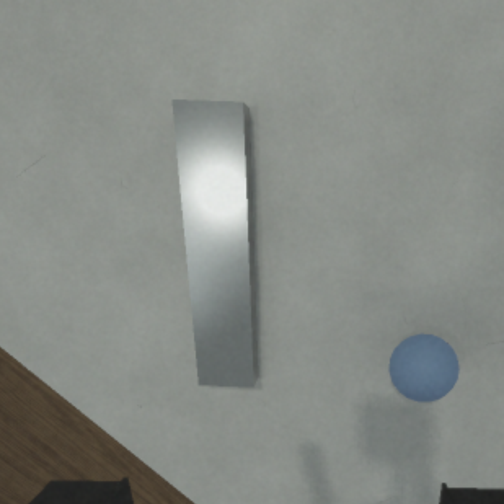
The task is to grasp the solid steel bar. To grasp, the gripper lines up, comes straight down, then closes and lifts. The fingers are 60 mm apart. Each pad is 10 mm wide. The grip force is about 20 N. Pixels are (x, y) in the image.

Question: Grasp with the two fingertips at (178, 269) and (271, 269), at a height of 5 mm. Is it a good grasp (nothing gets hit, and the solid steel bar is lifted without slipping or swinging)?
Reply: Yes
